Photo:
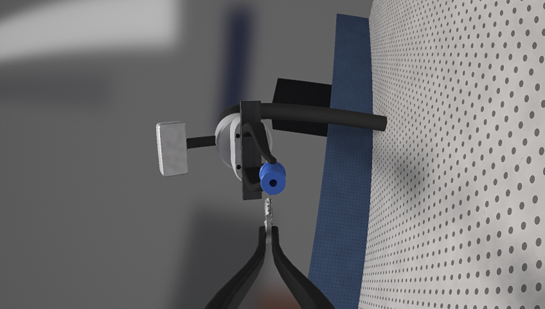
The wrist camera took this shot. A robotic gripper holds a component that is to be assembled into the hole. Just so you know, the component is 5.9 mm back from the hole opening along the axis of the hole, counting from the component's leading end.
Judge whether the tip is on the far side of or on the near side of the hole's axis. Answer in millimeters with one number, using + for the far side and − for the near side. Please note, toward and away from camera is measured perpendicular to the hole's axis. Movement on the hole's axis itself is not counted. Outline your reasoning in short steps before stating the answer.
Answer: Tip at (268, 200), hole at (273, 183)
Gap along the axis ≈ 5.9 mm
Pushed straight in, it lands at (267, 197)
Its miss has a component of 14.3 px to the far side
Scale that way ≈ 1.4 px/mm
Offset = 14.3 / 1.4 = 10.2 mm
Answer: +10.2
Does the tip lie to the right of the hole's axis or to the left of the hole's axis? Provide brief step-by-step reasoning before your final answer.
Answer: Tip at (268, 200), hole at (273, 183)
Gap along the axis ≈ 5.9 mm
Pushed straight in, it lands at (267, 197)
Its miss has a component of 5.7 px left
Scale that way ≈ 1.48 px/mm
Offset = 5.7 / 1.48 = 3.9 mm
Answer: Left
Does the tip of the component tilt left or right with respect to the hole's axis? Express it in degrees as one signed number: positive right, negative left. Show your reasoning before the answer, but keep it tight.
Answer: Tip at (268, 200)
30 mm back along its center line: (268, 225)
If it were straight, that would be at (268, 219)
The difference has a component of 0.2 px right
At about 1.77 px/mm, that's 0.2 / 1.77 = 0.1 mm
Its tail end leans asin(0.1 / 30) = 0° that way
Answer: 0
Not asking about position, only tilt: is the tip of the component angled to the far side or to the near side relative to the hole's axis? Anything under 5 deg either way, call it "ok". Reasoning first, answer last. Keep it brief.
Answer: If it were straight, the component would be seen about 21° from end-on
It's seen about 28° from end-on
Its tail end leans 28 - 21 = 7° to the far side, so its tip points to the near side
Answer: Near side
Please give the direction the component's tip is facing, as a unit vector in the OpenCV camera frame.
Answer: [-0.02, -0.32, 0.95]
